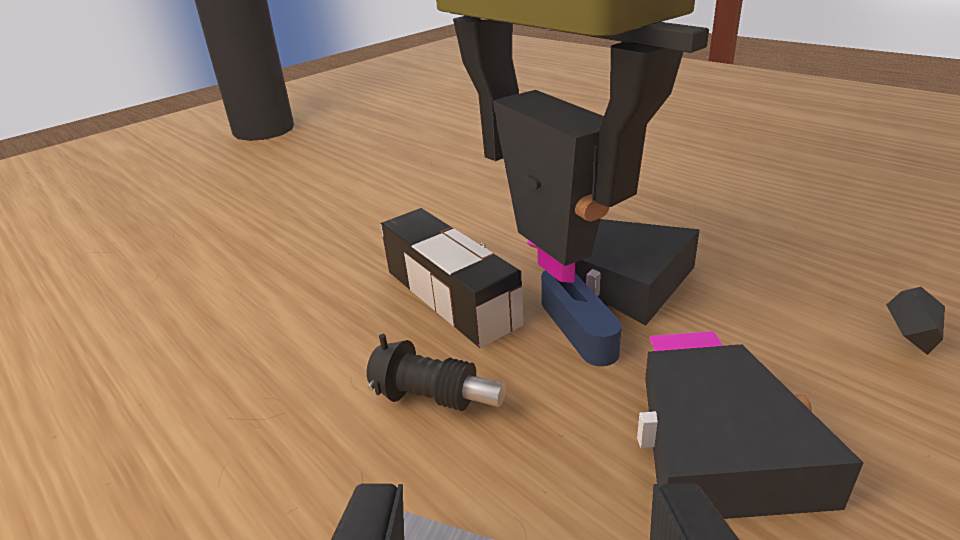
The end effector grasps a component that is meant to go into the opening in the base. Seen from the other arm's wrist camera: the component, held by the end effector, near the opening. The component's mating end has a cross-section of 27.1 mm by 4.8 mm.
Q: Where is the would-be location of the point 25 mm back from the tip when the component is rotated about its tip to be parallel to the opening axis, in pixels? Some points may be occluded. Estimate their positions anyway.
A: [552, 224]

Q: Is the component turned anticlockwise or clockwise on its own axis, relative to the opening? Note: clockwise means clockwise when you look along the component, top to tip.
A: Anticlockwise

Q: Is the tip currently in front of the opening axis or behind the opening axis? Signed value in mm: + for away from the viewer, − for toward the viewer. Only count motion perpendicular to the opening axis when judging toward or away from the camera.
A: 6

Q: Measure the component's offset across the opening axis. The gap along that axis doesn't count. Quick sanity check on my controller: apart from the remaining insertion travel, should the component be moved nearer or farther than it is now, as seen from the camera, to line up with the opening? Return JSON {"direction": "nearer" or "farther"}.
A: {"direction": "nearer"}

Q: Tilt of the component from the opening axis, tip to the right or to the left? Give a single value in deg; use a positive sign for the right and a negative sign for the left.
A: -1

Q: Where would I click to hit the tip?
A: [552, 271]

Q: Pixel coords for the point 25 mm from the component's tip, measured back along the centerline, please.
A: [553, 224]

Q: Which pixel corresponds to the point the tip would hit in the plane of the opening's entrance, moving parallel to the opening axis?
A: [553, 280]

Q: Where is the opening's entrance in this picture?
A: [569, 287]

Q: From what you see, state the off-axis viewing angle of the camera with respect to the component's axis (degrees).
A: 57

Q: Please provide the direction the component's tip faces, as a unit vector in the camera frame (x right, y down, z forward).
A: [0.06, 0.84, 0.54]
